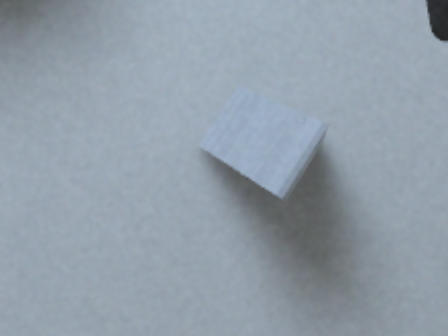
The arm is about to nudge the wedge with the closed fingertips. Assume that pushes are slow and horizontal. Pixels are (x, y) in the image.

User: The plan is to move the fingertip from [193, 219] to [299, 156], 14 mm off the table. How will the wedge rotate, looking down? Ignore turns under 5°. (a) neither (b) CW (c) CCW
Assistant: c

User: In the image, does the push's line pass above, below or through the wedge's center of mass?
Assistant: Below it

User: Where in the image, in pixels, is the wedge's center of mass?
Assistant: [272, 147]

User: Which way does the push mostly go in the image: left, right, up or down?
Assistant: right
